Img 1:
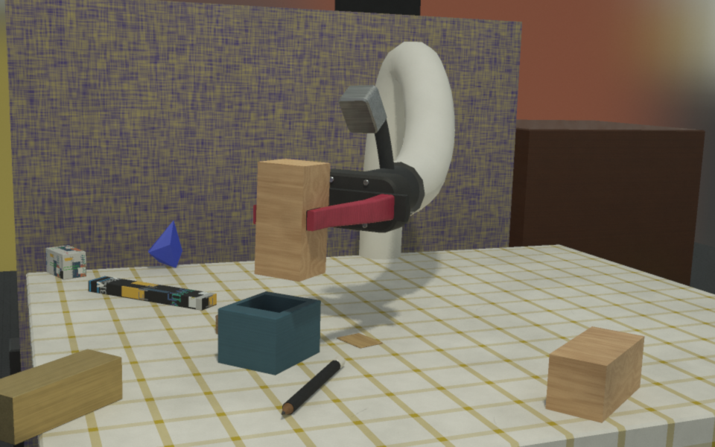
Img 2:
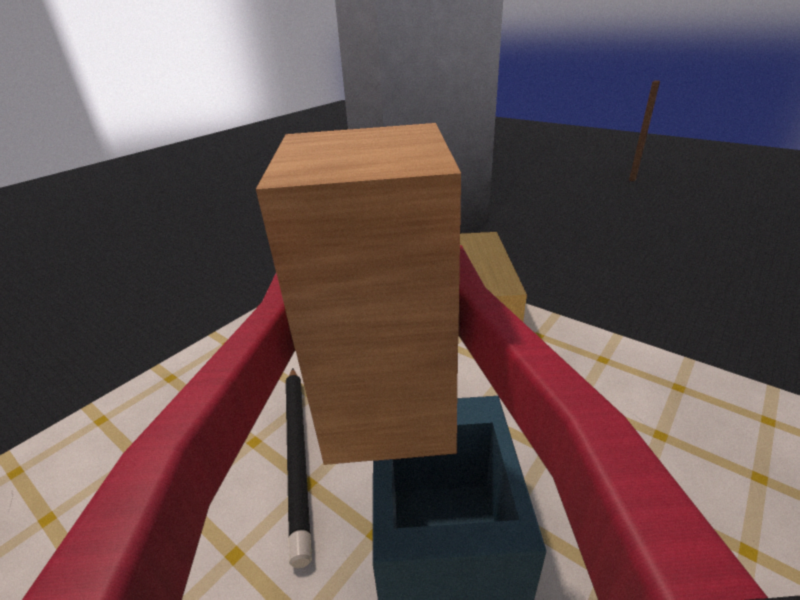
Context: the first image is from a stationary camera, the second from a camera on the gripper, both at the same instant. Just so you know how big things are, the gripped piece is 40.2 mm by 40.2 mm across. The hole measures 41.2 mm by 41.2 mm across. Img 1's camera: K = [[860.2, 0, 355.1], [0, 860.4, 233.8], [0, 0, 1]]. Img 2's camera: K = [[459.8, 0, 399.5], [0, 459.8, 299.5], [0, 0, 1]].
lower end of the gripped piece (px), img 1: [290, 273]
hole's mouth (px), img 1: [271, 303]
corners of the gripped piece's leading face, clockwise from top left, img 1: [254, 274], [282, 265], [325, 272], [299, 281]
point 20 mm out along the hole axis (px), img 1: [272, 278]
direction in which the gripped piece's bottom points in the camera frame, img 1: [-0.05, 0.98, 0.17]
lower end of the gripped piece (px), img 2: [387, 408]
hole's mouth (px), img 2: [448, 470]
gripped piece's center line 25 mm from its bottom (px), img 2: [381, 352]
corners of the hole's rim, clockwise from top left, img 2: [390, 429], [492, 422], [519, 520], [393, 528]
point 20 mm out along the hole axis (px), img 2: [449, 432]
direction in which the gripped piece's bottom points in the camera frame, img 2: [0.06, 0.82, 0.57]
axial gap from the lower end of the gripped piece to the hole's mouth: 28.1 mm
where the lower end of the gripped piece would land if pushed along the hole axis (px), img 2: [392, 461]
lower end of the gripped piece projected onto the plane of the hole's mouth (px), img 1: [289, 308]
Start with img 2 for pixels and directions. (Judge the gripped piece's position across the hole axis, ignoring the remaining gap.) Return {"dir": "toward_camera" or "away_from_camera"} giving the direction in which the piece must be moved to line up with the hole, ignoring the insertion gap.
{"dir": "toward_camera"}
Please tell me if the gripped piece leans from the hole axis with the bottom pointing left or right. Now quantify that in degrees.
1° right
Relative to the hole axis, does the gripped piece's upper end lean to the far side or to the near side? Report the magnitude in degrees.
1° to the near side
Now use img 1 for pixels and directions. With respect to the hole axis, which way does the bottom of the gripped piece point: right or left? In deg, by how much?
1° left
